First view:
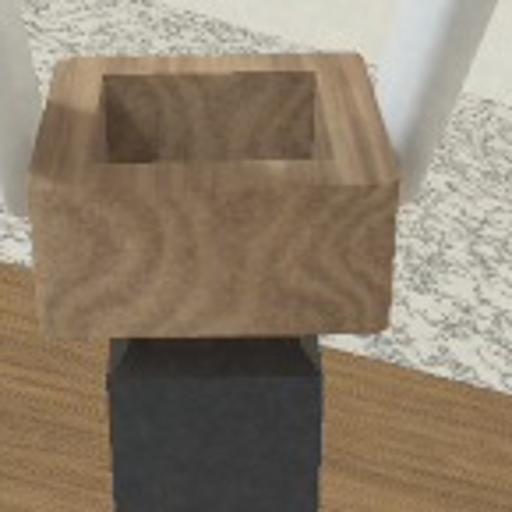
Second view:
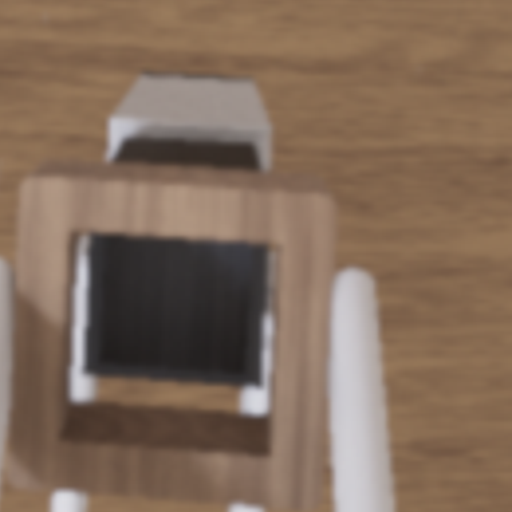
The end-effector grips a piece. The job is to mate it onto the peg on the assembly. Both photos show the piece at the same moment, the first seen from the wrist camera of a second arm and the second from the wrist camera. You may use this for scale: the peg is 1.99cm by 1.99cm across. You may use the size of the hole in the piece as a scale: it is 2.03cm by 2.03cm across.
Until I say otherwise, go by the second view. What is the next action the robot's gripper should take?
It's lined up and straight, so guide it straight on.

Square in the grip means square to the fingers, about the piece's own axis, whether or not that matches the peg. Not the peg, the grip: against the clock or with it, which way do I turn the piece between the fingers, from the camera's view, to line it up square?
against

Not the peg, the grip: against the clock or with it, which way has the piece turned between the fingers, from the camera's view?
with
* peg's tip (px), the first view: (213, 303)
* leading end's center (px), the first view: (212, 253)
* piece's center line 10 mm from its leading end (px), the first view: (210, 155)
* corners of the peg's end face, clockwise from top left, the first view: (134, 265), (290, 262), (301, 346), (127, 349)
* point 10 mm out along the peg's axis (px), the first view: (212, 210)
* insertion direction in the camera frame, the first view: [0.03, 0.85, 0.53]
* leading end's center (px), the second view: (173, 309)
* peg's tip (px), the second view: (175, 296)
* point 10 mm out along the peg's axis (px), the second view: (173, 317)
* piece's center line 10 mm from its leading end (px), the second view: (171, 332)
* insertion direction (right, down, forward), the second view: [0.09, -0.02, 1.00]
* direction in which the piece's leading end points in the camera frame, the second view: [0.09, -0.02, 1.00]
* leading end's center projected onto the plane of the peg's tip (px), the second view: (175, 298)
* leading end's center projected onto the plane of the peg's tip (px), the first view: (212, 304)
